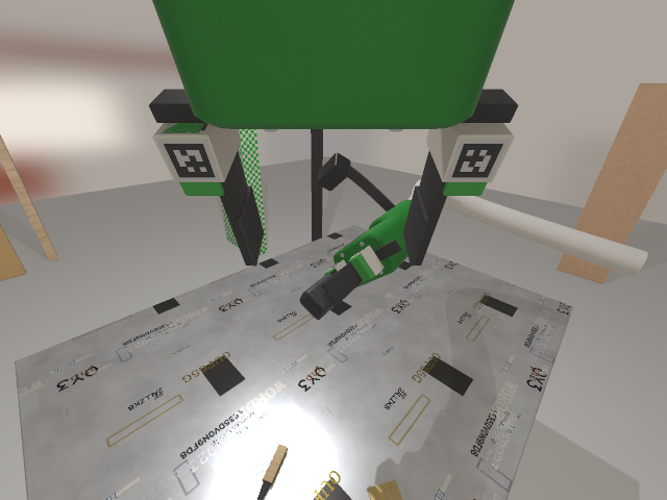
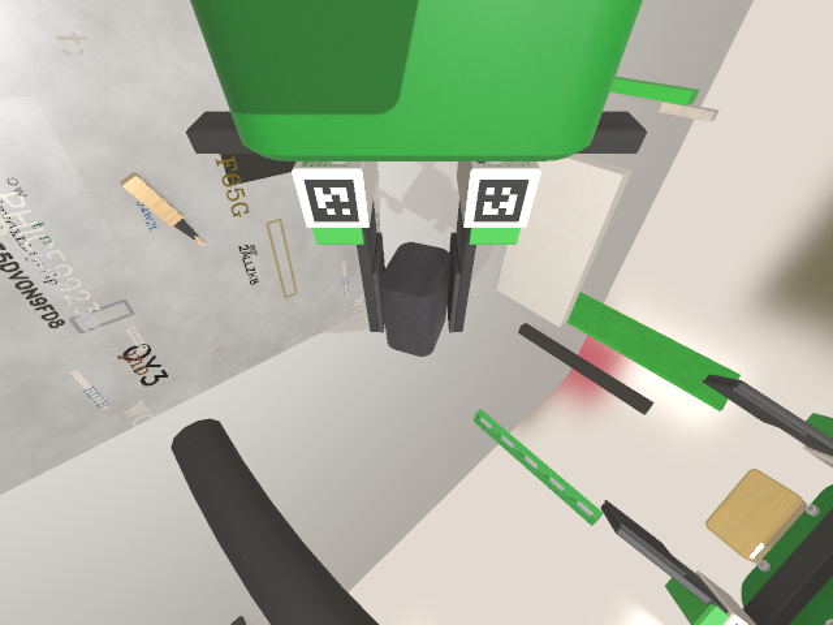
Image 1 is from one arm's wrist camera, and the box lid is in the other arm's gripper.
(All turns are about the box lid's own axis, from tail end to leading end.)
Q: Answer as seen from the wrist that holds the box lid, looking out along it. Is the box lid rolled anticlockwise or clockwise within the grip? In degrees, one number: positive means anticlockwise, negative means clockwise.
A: -19.4
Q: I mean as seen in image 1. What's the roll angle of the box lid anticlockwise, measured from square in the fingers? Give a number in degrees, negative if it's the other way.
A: +19.4
